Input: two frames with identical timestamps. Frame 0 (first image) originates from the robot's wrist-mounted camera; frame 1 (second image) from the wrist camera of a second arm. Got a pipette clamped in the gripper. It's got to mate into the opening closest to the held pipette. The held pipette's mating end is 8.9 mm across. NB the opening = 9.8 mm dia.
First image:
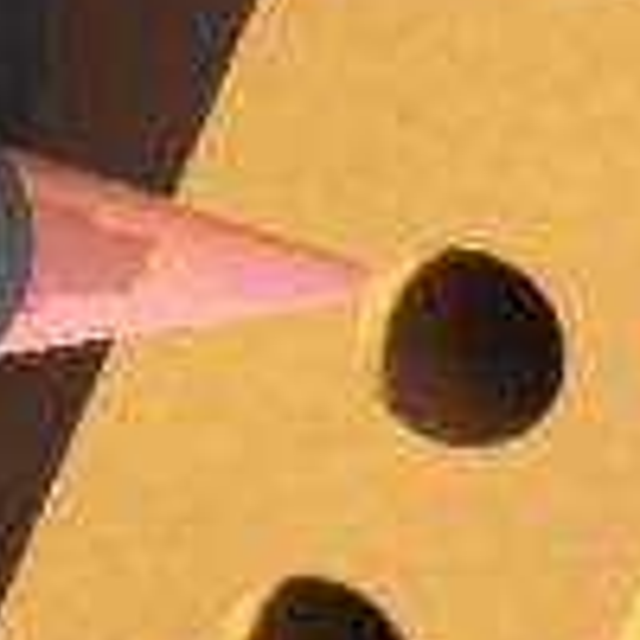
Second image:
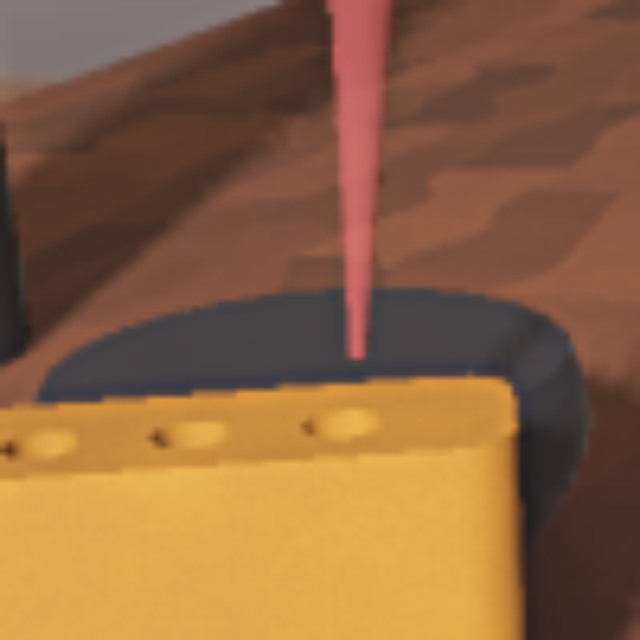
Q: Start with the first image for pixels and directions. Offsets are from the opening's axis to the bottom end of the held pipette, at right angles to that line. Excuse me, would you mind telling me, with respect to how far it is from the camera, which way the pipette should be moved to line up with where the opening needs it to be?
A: Nearer the camera
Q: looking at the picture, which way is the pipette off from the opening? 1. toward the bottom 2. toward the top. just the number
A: 2
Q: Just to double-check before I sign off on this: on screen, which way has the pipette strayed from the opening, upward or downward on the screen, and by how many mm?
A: Upward, 4 mm
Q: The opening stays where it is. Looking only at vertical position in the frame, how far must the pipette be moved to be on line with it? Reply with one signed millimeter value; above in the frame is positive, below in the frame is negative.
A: -4 mm
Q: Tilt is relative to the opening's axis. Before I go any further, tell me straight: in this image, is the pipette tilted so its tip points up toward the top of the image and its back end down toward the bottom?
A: No
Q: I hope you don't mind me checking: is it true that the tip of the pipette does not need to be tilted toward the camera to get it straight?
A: No
